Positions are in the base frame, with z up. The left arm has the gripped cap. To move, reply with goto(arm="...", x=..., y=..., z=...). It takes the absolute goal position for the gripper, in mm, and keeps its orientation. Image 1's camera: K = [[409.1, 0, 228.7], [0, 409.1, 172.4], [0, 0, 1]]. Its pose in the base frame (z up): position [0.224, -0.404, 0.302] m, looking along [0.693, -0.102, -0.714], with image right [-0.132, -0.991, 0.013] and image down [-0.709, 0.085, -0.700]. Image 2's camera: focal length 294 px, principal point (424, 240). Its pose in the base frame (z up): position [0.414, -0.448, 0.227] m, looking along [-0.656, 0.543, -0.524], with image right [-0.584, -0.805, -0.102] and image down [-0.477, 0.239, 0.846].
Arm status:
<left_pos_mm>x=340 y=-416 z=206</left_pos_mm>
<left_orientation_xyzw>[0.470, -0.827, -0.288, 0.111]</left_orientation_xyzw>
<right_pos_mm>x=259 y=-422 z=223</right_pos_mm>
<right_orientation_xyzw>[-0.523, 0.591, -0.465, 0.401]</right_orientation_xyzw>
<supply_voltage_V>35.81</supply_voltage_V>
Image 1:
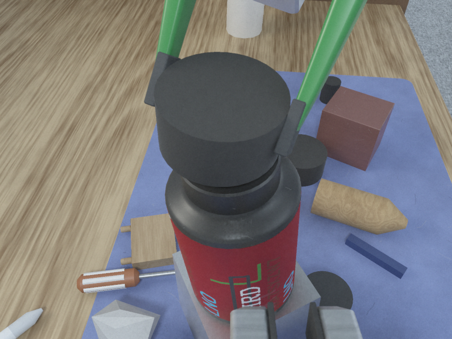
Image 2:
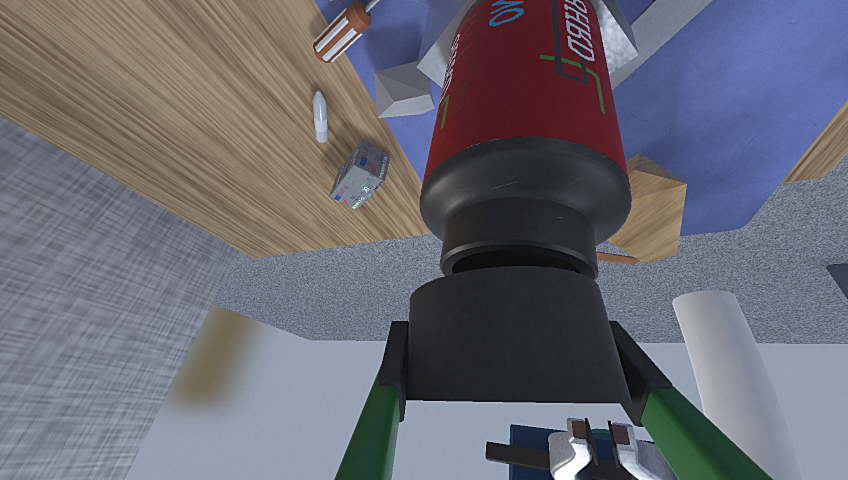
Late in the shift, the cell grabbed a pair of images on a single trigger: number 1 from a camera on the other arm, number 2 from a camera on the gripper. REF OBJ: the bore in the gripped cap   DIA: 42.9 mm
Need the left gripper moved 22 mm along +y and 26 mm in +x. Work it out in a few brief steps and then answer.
Now at x=340 y=-416 z=206
Move by x=26 y=22 z=0
x: 340 + 26 = 366
y: -416 + 22 = -394
z: 206 + 0 = 206
=> goto(arm="left", x=366, y=-394, z=206)
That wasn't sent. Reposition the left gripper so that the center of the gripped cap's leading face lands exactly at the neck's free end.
goto(arm="left", x=338, y=-419, z=199)
